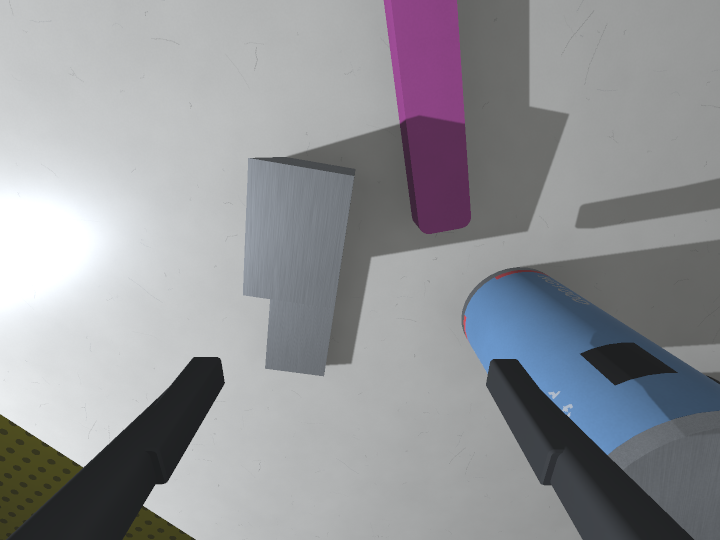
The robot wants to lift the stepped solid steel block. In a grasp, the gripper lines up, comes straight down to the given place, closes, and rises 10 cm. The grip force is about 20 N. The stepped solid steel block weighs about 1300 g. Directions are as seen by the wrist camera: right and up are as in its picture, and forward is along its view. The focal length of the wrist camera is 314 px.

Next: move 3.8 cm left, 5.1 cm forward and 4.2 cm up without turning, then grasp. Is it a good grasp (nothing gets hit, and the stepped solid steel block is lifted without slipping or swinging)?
Yes.
